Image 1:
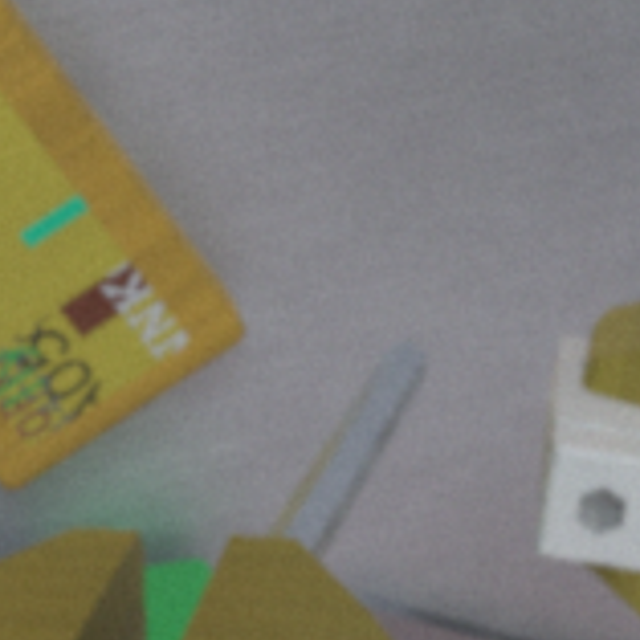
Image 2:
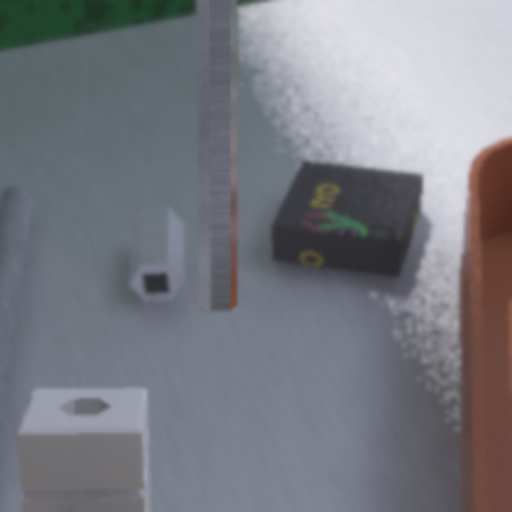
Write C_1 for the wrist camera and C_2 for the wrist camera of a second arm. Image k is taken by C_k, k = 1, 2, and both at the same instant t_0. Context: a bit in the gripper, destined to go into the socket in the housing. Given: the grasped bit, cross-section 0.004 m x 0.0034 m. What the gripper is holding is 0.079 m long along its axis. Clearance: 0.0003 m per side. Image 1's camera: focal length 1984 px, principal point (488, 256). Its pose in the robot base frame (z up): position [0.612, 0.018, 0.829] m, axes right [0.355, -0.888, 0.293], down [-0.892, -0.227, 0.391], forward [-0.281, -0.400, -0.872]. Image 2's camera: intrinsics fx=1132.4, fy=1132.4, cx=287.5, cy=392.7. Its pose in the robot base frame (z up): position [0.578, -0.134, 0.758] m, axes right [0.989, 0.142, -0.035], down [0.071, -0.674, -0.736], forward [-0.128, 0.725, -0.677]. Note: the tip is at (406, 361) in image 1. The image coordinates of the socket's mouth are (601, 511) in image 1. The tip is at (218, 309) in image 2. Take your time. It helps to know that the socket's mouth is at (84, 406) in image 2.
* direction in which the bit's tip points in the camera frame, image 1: [0.15, -0.26, 0.95]
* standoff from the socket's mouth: 3.2 mm
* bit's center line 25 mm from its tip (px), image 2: (217, 57)
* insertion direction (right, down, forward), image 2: [-0.02, 0.93, 0.37]
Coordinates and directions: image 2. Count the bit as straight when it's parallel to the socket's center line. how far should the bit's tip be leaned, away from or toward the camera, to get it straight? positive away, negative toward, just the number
+6°
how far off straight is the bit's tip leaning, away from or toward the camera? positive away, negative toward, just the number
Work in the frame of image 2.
-6°
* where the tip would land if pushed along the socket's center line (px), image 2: (218, 338)
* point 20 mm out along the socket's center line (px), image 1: (602, 615)
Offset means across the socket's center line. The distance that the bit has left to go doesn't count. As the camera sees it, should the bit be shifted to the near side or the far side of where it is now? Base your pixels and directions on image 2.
the near side
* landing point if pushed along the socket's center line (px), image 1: (410, 349)
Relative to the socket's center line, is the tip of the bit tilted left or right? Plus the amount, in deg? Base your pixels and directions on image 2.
0°
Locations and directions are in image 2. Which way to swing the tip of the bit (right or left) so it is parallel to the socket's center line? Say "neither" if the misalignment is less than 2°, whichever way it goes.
neither
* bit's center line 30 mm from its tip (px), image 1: (324, 497)
